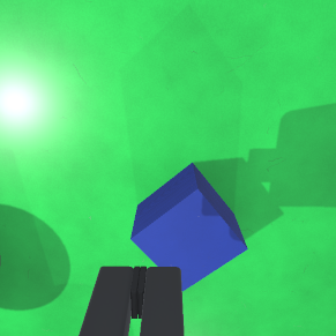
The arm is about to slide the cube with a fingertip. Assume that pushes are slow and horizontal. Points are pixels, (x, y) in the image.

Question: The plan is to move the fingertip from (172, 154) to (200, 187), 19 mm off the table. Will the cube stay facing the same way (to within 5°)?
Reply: No
